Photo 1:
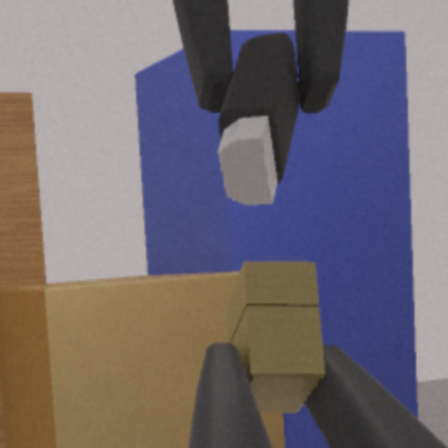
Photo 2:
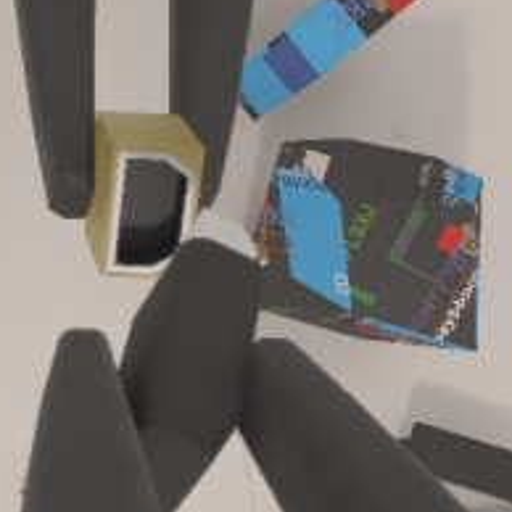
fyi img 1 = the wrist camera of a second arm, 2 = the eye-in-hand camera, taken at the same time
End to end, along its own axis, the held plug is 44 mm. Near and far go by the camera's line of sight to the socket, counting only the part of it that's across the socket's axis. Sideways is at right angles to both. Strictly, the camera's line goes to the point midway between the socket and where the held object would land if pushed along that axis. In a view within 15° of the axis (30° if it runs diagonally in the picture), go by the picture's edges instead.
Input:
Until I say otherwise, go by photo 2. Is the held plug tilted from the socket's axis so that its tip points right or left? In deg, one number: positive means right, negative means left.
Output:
24

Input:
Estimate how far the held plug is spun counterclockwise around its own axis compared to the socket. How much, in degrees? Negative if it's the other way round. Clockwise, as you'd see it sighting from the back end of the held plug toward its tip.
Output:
-19

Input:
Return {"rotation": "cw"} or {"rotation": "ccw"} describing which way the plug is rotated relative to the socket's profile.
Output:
{"rotation": "cw"}

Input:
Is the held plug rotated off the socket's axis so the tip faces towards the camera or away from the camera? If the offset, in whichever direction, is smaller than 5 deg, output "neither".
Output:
Towards

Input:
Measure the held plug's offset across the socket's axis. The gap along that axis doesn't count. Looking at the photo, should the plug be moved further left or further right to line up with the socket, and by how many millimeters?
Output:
Further left, 3.3 mm

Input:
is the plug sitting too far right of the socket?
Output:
yes
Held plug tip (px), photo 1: (244, 173)
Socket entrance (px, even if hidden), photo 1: (268, 285)
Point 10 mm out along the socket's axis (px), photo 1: (265, 242)
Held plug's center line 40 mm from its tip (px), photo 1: (271, 72)
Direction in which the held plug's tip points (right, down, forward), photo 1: [-0.29, 0.74, -0.61]
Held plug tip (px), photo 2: (206, 264)
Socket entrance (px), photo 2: (151, 213)
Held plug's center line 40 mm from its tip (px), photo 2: (159, 455)
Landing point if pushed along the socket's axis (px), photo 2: (175, 211)
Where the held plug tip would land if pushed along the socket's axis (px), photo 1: (251, 284)
